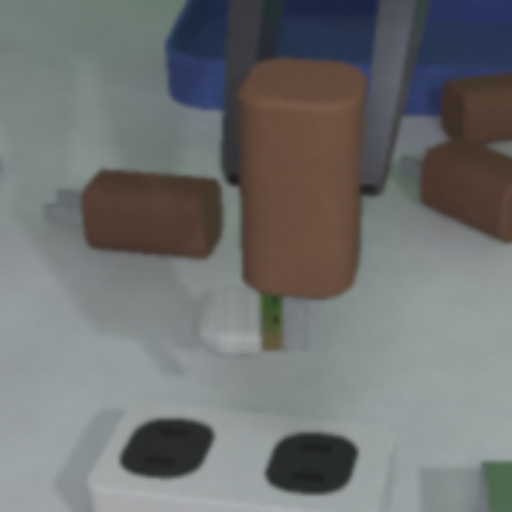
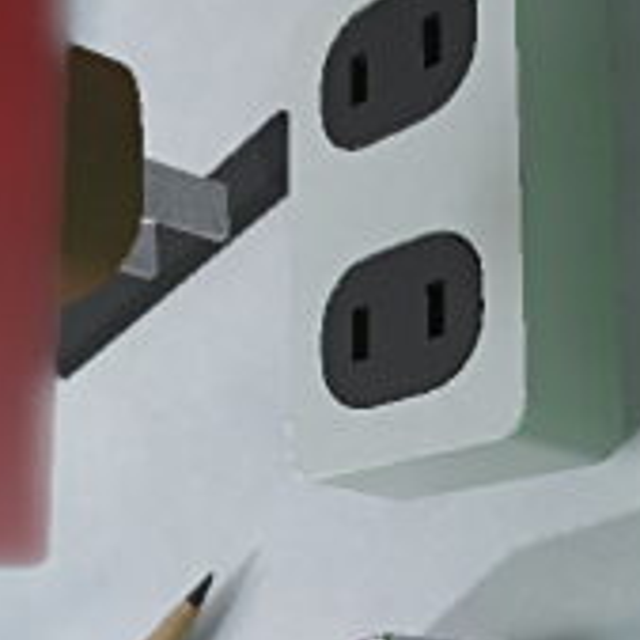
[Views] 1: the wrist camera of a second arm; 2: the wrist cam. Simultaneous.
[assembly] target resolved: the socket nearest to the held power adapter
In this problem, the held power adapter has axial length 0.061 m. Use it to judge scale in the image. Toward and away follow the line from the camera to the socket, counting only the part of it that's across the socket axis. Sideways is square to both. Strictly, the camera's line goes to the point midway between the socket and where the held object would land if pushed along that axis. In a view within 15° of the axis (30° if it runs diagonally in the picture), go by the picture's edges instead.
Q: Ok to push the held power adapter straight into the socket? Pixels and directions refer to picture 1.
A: Not yet. Twist the held power adapter 2° clockwise, as seen from its back end. Shift the held power adapter 2.1 mm right and 0.5 mm toward the camera. Then slide it straight in.
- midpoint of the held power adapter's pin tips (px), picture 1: (301, 334)
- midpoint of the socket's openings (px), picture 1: (311, 462)
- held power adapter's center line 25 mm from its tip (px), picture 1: (302, 238)
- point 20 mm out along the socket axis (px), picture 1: (311, 395)
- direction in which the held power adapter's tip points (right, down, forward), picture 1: [-0.03, 0.80, 0.60]
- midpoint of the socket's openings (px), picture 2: (397, 321)
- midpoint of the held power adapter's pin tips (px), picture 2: (189, 234)
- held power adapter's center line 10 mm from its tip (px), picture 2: (122, 213)
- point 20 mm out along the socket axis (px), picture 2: (290, 286)
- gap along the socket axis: 36.8 mm
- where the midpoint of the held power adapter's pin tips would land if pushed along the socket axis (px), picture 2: (397, 306)
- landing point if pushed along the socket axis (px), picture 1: (303, 460)
